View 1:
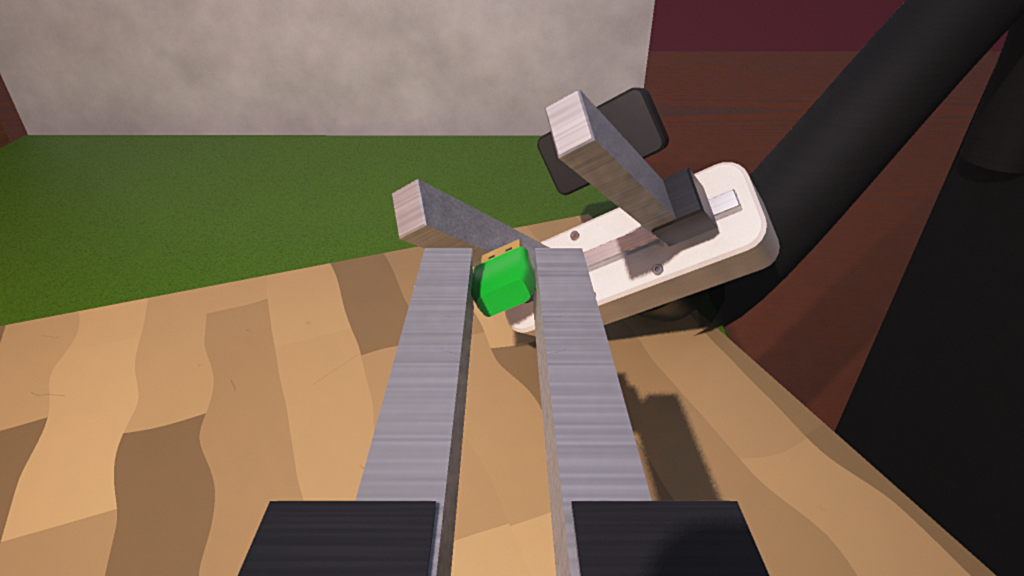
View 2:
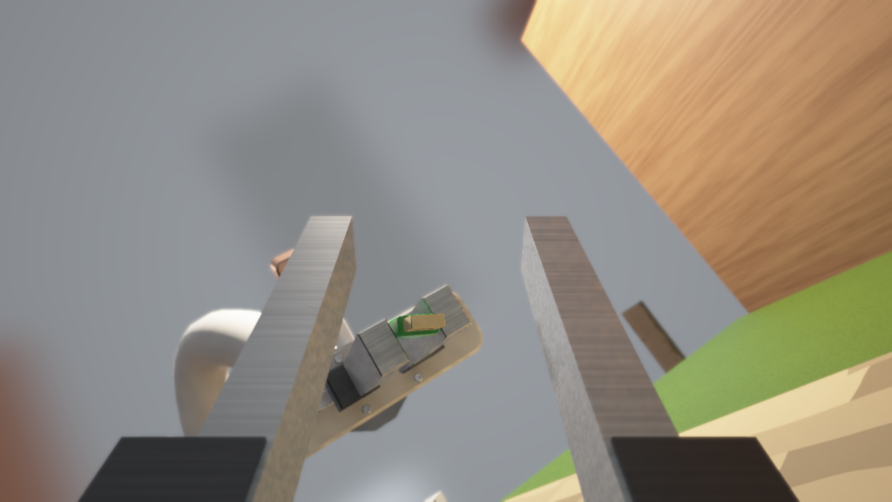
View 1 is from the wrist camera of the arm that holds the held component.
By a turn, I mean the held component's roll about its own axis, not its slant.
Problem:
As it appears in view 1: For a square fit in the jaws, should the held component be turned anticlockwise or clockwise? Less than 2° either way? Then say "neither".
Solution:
Clockwise
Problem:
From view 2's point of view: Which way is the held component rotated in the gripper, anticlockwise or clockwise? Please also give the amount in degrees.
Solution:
25.0° clockwise
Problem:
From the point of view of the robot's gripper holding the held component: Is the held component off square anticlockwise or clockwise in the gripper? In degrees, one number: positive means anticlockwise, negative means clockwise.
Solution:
+25.0
